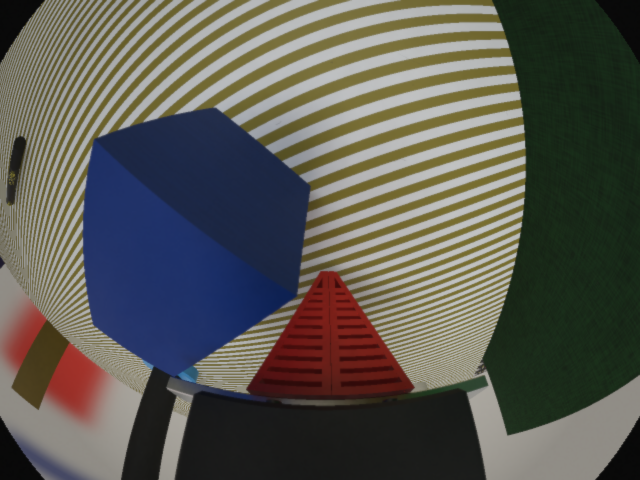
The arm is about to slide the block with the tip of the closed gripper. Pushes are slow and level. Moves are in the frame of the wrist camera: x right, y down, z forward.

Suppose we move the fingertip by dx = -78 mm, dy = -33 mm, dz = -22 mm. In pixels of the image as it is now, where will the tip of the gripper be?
(180, 215)

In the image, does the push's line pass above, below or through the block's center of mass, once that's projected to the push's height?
Above it

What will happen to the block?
It slides, and turns counterclockwise by about 40° (seen from above).

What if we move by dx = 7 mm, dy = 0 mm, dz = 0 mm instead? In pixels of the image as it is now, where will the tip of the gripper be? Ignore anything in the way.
(340, 276)

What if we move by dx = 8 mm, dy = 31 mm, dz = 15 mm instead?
(339, 320)

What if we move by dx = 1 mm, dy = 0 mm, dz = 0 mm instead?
(330, 276)
